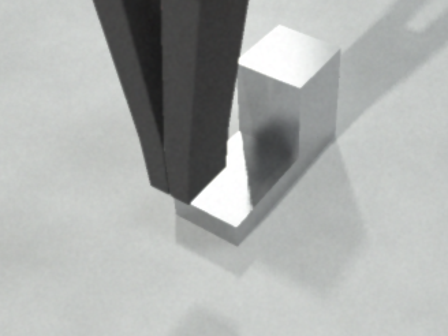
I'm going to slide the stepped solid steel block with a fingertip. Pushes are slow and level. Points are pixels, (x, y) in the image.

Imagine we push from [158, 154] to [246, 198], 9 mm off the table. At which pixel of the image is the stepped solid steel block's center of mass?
[276, 121]

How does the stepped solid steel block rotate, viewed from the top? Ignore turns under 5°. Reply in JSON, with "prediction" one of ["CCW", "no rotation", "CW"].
{"prediction": "CCW"}
